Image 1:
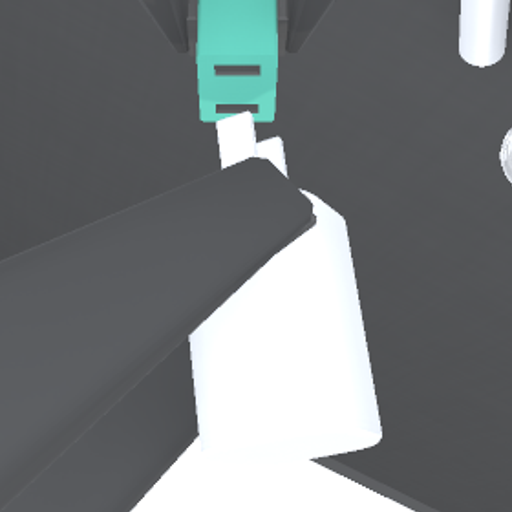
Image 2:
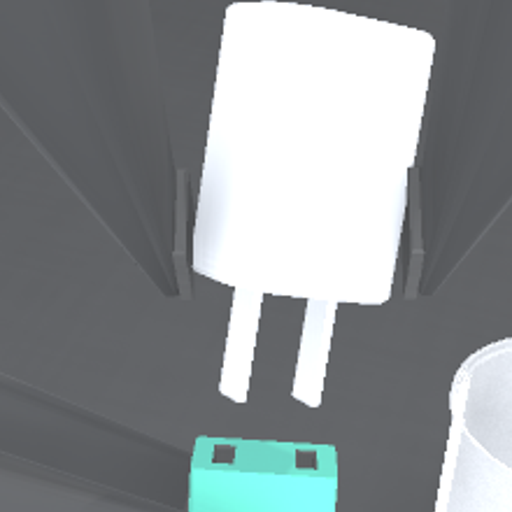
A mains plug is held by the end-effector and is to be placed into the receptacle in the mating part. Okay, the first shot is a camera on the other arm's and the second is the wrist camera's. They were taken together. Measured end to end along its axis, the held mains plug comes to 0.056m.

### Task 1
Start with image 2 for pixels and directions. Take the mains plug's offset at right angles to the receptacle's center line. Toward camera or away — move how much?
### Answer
2 mm toward the camera.
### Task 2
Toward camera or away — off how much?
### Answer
2 mm away from the camera.
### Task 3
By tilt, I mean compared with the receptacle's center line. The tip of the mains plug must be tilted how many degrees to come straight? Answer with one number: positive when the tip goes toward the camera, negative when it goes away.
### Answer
-7°
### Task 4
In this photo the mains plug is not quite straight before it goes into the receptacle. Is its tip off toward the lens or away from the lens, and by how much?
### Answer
Toward the lens, 7°
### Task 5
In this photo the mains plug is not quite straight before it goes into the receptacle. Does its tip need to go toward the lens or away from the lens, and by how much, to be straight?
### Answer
Away from the lens, 7°
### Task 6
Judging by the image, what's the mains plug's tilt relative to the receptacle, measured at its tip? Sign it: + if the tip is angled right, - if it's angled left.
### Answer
-5°
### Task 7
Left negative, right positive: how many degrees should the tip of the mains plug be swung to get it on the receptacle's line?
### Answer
5°
